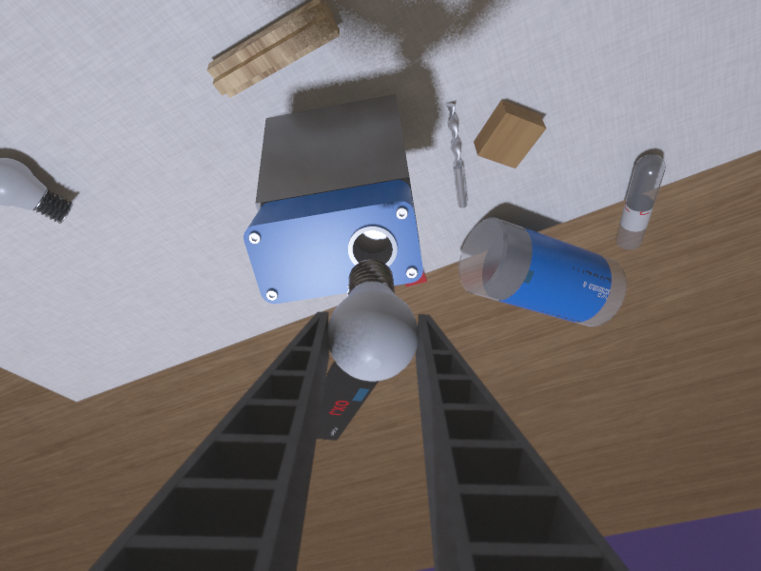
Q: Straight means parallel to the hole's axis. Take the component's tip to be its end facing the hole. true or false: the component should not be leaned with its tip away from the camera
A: false
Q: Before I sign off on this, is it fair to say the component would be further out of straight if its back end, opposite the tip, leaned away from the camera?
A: Yes
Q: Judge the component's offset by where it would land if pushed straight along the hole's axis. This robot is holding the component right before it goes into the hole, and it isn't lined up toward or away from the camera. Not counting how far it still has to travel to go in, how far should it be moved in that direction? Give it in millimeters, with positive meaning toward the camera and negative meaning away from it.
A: -6.3 mm
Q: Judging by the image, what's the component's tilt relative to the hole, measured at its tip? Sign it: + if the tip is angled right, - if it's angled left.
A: -2.4°
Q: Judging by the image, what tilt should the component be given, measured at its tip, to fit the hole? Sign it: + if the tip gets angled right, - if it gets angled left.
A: 2.4°
